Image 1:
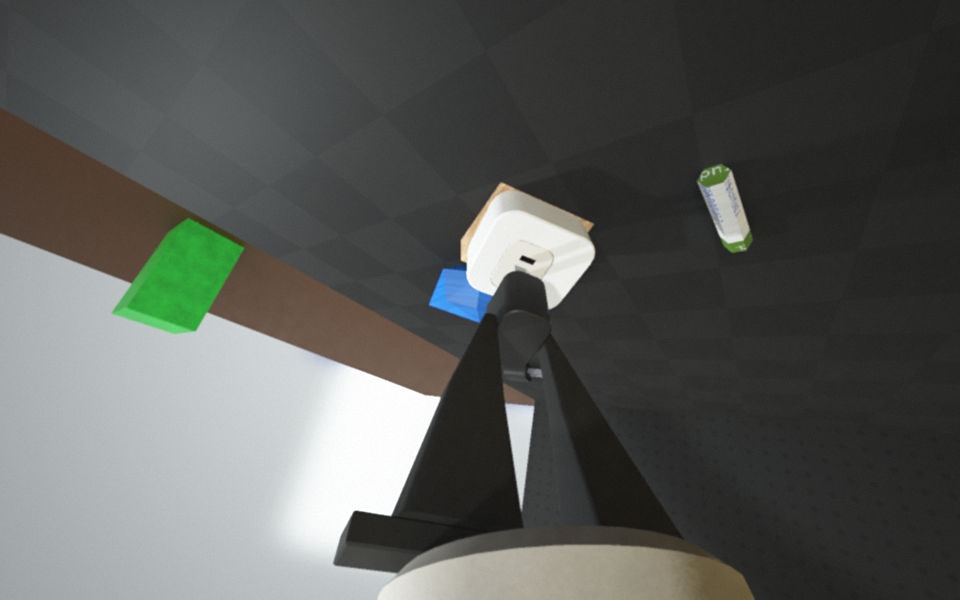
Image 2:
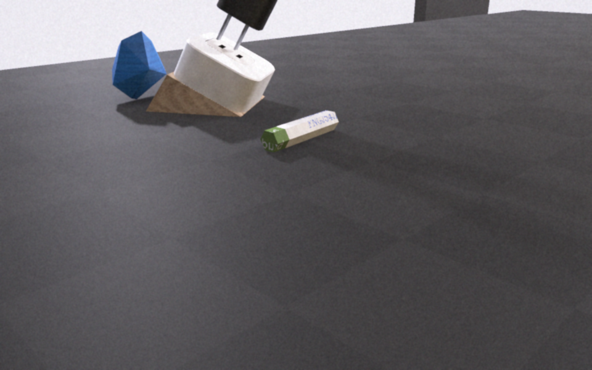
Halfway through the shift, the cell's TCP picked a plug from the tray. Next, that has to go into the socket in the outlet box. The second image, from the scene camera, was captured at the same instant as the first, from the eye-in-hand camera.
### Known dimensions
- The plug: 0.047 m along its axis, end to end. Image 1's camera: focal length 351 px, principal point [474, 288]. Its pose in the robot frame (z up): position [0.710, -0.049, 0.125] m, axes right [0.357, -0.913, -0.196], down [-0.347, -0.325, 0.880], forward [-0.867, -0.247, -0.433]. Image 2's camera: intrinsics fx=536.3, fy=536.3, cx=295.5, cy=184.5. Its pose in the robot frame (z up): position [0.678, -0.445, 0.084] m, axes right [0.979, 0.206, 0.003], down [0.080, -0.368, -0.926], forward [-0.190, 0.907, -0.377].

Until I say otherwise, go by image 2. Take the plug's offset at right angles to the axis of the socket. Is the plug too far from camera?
Yes

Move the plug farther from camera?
No

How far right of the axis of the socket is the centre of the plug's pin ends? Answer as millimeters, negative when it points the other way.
-4.1

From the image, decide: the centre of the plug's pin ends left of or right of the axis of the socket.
left

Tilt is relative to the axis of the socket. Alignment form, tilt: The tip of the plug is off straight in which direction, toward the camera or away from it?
The tip is off straight by 4° toward the camera.

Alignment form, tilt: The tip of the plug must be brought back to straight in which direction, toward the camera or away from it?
The tip must be brought back 4° away from the camera.

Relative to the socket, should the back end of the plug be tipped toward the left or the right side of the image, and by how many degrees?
Toward the left side, 2 degrees

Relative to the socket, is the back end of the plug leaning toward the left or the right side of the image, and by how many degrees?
Toward the right side, 2 degrees
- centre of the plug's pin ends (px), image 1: [514, 277]
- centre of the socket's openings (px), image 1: [521, 269]
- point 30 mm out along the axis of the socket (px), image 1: [527, 308]
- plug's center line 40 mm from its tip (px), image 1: [515, 329]
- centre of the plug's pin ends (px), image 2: [226, 44]
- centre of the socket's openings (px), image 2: [230, 51]
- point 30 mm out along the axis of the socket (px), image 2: [250, 7]
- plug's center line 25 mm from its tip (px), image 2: [244, 9]
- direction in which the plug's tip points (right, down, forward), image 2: [-0.48, 0.80, 0.35]
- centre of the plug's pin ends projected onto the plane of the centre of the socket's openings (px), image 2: [225, 47]
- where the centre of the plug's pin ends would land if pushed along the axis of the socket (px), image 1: [513, 274]

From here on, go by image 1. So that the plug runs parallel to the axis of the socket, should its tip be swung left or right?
left
